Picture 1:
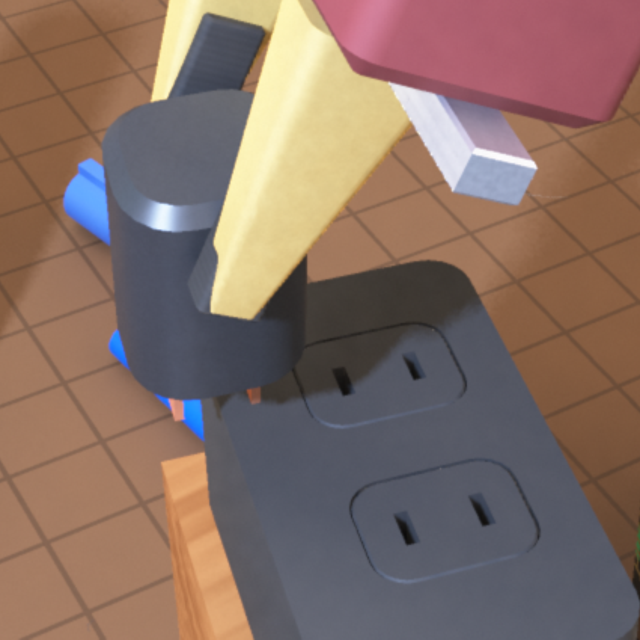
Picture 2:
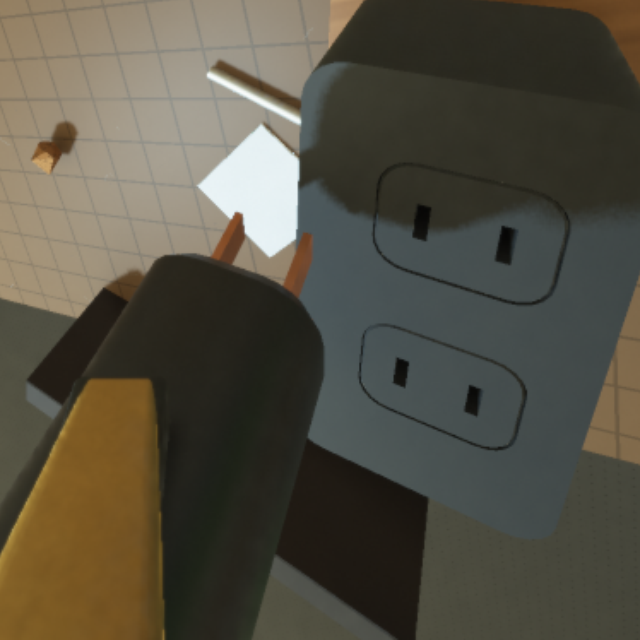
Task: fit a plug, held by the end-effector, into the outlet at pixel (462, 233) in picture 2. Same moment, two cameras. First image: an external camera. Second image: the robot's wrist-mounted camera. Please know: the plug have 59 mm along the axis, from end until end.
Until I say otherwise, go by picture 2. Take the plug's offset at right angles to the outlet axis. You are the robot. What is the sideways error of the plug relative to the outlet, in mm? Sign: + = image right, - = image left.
-28.7 mm
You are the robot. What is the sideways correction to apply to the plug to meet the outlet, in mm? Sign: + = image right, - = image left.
+28.7 mm
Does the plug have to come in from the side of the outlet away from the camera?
Yes
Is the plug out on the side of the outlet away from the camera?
Yes
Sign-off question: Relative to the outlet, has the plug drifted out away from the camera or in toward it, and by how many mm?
Out away from the camera, 9.5 mm
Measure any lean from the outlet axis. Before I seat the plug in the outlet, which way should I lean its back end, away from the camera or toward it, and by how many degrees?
Toward the camera, by 9 degrees.
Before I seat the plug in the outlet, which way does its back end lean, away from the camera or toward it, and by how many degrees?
Away from the camera, by 9 degrees.
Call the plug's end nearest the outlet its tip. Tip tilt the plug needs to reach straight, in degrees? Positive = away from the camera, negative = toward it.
+9°
